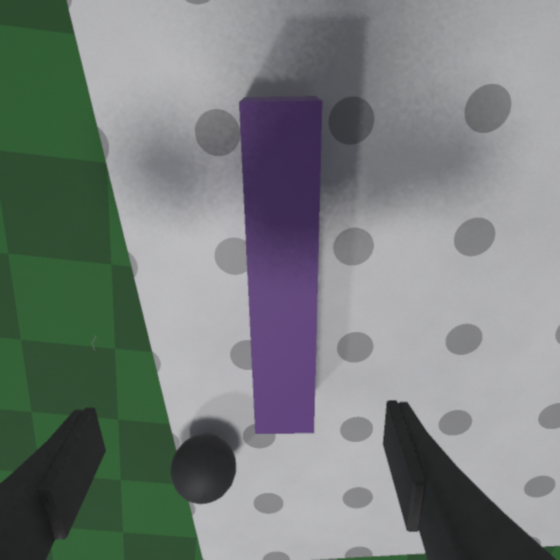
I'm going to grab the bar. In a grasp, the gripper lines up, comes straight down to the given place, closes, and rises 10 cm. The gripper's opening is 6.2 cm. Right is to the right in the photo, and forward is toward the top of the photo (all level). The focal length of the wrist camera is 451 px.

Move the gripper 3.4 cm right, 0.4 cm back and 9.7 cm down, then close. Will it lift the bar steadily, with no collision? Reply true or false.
false

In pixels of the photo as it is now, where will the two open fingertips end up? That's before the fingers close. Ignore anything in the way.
[267, 269] and [416, 265]

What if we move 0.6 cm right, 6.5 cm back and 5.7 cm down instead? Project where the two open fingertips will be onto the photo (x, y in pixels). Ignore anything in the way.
[195, 451] and [352, 447]

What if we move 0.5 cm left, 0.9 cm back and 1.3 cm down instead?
[107, 417] and [351, 411]

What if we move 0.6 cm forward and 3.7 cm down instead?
[143, 319] and [358, 314]

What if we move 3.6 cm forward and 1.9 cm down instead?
[105, 244] and [381, 236]

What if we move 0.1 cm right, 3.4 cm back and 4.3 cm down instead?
[167, 414] and [351, 410]

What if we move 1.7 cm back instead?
[113, 484] and [376, 478]

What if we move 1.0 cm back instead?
[109, 463] and [379, 456]
